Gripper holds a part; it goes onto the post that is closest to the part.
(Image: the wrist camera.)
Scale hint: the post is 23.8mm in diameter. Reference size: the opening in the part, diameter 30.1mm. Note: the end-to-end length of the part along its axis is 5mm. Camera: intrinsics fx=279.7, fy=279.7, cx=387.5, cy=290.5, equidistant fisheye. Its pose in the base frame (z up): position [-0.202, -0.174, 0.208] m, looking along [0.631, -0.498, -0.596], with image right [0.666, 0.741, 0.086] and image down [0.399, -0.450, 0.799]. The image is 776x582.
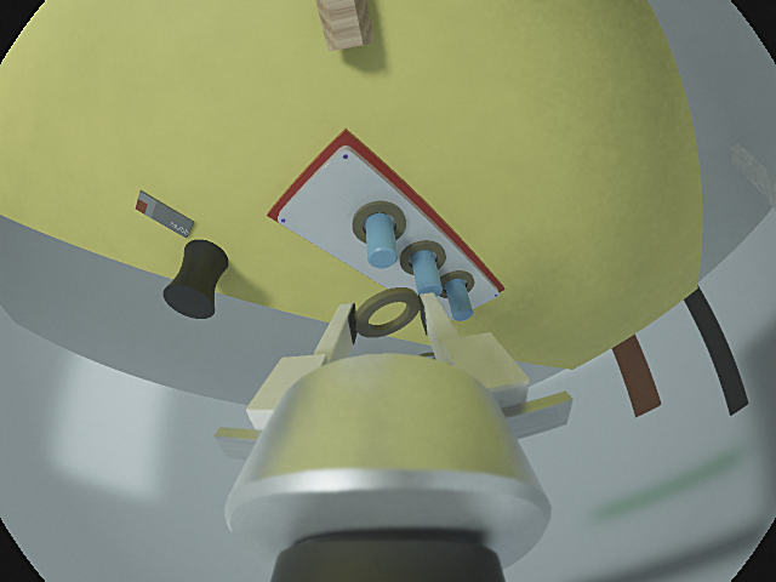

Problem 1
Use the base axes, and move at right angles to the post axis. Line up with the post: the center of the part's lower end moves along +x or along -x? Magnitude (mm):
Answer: -x, 1 mm

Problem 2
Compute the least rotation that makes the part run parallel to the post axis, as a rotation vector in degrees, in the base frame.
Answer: [14, -11, 0]

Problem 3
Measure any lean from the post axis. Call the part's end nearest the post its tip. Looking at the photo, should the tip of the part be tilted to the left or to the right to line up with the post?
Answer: To the right.

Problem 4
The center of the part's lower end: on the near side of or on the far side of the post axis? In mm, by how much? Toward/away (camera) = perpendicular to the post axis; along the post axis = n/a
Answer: far side, 2 mm

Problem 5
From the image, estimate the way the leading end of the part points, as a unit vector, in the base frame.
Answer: [-0.18, -0.25, -0.95]
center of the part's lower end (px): (386, 311)
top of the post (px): (382, 259)
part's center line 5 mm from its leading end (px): (389, 317)
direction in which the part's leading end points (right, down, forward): [-0.39, -0.72, 0.57]
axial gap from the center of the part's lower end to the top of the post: 46 mm
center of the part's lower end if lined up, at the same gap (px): (387, 309)
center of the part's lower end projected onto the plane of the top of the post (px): (381, 261)
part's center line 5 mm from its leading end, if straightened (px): (387, 317)
